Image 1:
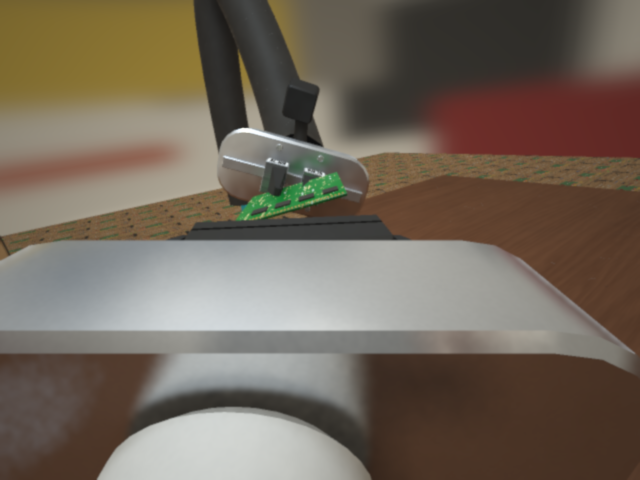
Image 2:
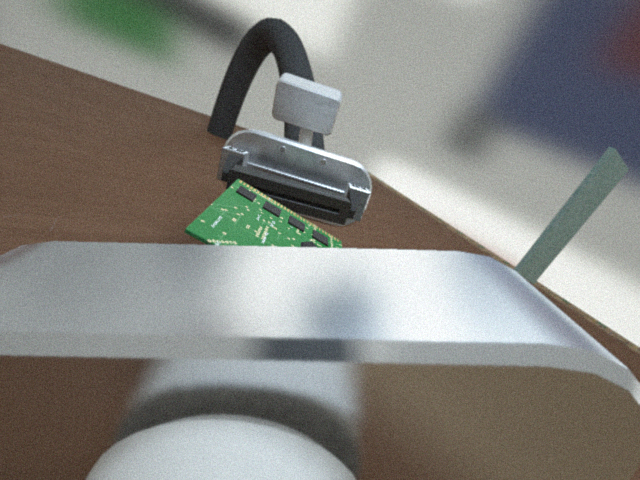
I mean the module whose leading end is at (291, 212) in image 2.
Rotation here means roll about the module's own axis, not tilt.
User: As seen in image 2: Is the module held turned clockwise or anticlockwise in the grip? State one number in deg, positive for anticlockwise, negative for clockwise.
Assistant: -31
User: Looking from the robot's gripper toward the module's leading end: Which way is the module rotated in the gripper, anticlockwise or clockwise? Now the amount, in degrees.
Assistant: Clockwise, 31°
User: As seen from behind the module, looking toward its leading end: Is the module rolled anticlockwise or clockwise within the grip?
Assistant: Clockwise
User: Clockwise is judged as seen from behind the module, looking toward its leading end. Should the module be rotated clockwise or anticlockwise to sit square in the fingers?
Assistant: Anticlockwise
